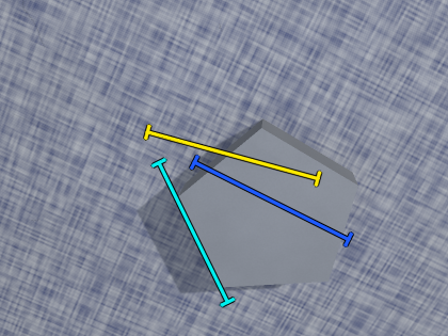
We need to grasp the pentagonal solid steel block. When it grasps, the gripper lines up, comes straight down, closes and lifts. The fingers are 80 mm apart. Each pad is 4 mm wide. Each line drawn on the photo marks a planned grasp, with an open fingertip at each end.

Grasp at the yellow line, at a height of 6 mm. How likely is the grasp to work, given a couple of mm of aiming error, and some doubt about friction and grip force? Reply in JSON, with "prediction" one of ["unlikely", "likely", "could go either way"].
{"prediction": "unlikely"}
